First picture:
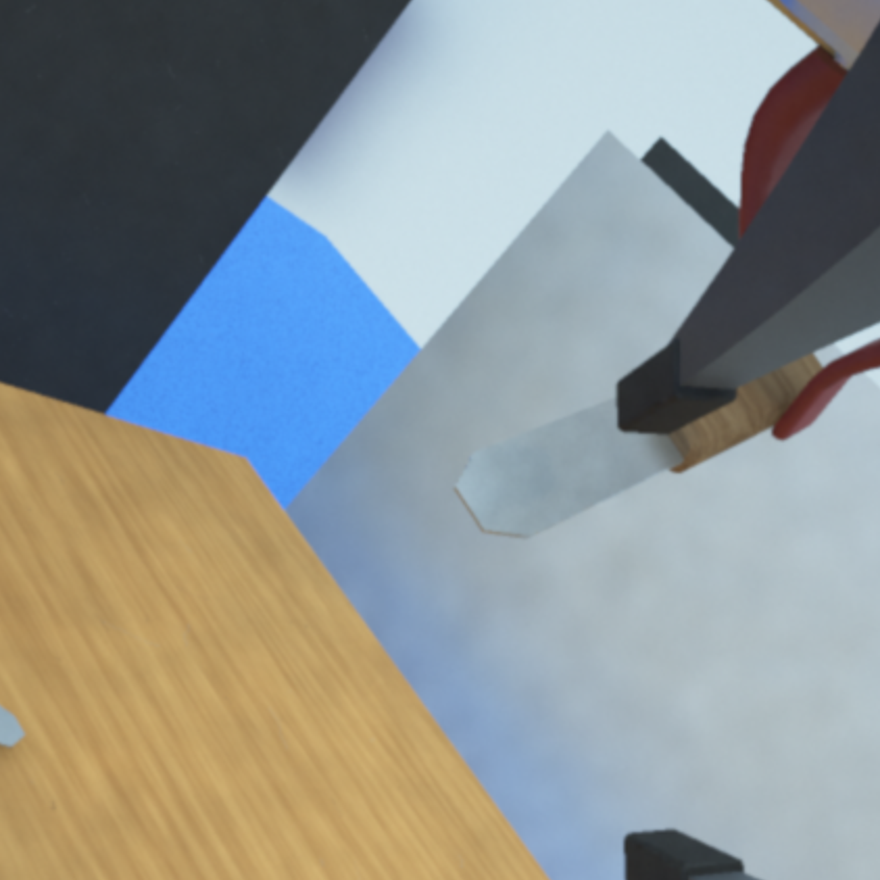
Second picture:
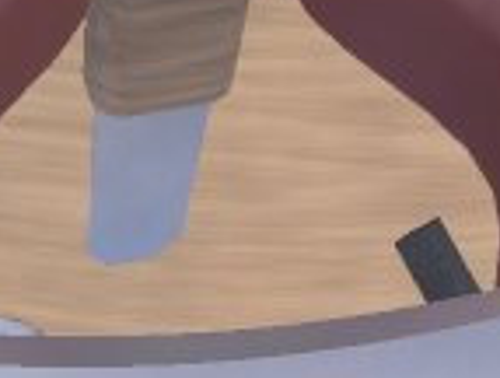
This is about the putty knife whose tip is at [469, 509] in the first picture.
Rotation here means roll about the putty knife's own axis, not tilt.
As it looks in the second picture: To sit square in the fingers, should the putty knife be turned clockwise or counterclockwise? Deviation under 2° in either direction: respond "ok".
clockwise
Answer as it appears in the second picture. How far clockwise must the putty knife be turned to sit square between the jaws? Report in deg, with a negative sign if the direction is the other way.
+12
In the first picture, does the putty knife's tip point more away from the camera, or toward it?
toward
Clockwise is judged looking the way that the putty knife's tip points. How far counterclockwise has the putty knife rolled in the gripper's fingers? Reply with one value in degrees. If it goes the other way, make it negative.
+12
